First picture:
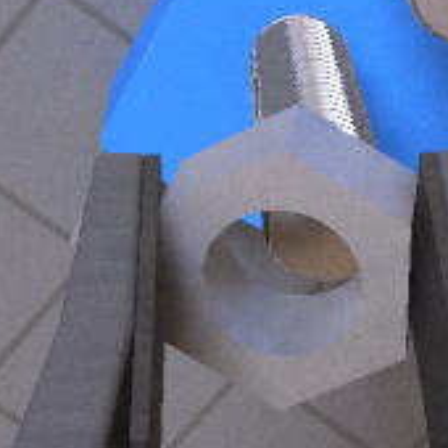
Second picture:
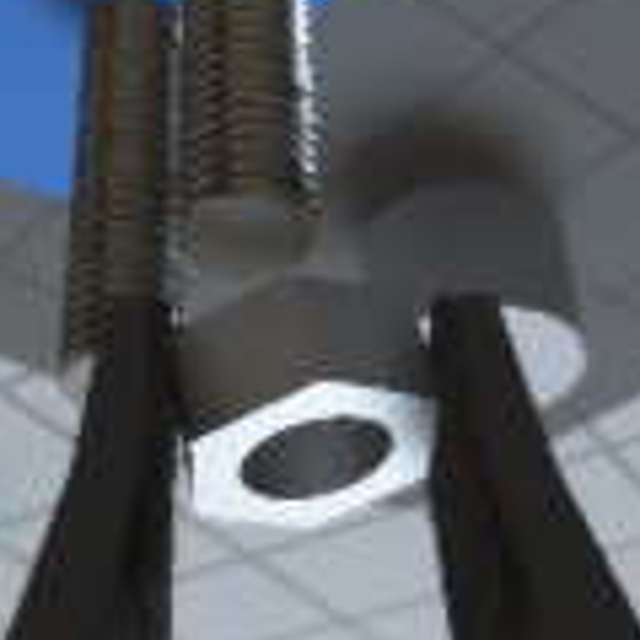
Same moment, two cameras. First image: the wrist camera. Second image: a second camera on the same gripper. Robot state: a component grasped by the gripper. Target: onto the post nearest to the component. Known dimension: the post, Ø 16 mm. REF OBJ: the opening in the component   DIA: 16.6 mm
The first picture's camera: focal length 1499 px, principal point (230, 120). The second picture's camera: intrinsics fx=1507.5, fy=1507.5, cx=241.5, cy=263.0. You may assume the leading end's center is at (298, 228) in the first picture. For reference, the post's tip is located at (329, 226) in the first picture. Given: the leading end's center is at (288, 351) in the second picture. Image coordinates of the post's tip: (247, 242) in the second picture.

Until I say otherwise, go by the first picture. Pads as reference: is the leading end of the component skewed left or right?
right

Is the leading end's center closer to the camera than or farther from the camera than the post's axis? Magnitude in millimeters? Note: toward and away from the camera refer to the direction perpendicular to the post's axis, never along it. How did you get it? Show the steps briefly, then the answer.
The first picture: leading end at (298, 228), post at (329, 226)
The second picture: leading end at (288, 351), post at (247, 242)
Let g be the gap along the axis, d the offset away from the first picture's camera, and s the offset to the right in the first picture
s ≈ -3.5 mm
In the first picture it looks -0.3 mm out along the axis: 0.42 g + 0.91 d + 0.02 s = -0.3
In the second picture it looks 11.9 mm out along the axis: 0.79 g - 0.61 d + 0.09 s = 11.9
Solving: g = 11.3 mm, d = -5.4 mm
So: closer, 5.4 mm

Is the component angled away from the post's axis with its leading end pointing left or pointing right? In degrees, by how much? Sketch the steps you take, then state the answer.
Leading end at (298, 228)
10 mm back along its center line: (286, 268)
If it were straight, that would be at (303, 268)
The difference has a component of 17.5 px left
At about 9.65 px/mm, that's 17.5 / 9.65 = 1.8 mm
Its rear end leans asin(1.8 / 10) = 10° that way, so its leading end points right
So: right, 10°

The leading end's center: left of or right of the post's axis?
left

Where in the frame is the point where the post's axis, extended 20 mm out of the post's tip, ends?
(343, 304)

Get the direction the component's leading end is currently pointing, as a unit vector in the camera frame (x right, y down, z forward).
[0.17, -0.35, 0.92]

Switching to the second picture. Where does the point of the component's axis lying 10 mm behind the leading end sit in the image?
(308, 429)

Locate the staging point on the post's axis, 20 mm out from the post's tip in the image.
(250, 397)

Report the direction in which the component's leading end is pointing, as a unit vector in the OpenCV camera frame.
[-0.19, -0.78, 0.60]

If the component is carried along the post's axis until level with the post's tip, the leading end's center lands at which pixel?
(285, 268)

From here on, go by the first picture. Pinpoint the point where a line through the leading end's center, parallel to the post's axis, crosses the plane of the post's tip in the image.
(293, 188)
